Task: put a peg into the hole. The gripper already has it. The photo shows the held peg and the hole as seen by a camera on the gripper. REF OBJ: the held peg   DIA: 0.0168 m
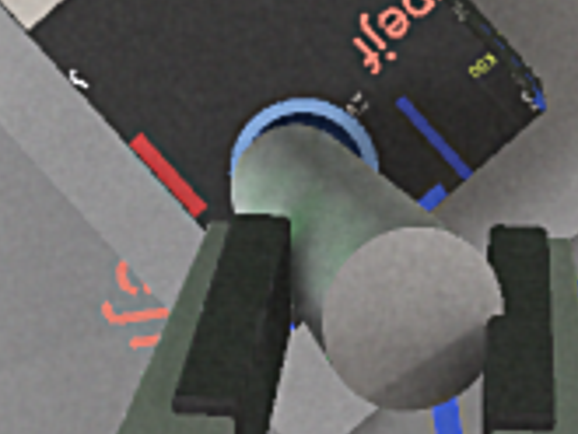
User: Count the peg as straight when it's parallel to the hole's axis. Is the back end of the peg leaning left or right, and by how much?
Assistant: Right, 16°
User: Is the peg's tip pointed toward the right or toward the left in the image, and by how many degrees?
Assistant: Toward the left, 16°
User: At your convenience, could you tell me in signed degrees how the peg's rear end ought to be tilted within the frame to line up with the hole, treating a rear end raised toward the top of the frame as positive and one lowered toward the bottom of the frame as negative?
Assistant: -2°
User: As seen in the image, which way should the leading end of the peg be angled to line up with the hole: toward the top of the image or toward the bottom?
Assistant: top
